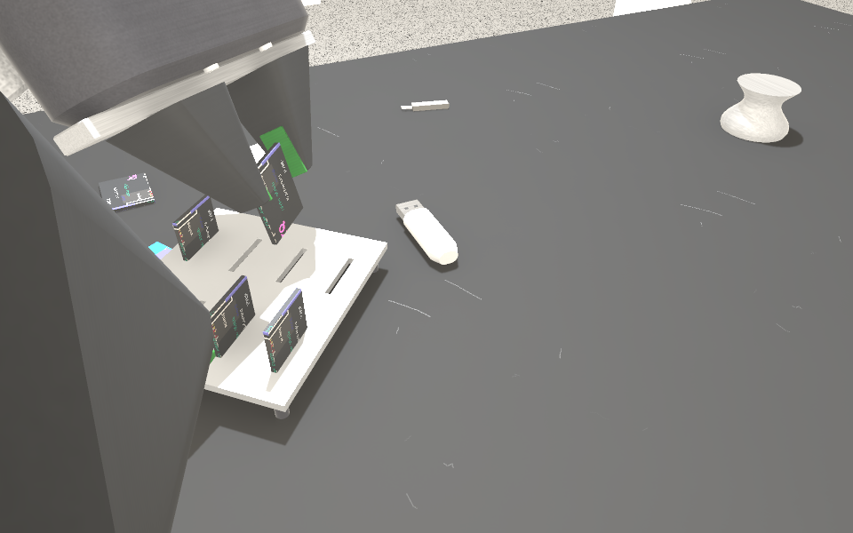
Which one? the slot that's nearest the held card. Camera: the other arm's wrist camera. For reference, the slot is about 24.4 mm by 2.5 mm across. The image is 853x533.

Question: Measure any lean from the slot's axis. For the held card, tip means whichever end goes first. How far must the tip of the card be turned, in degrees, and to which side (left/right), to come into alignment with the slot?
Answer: 10.3 degrees, left
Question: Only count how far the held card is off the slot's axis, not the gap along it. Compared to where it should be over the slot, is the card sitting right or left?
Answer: right
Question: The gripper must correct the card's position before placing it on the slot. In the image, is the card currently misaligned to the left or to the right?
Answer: To the right
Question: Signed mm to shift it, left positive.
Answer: 1.1 mm
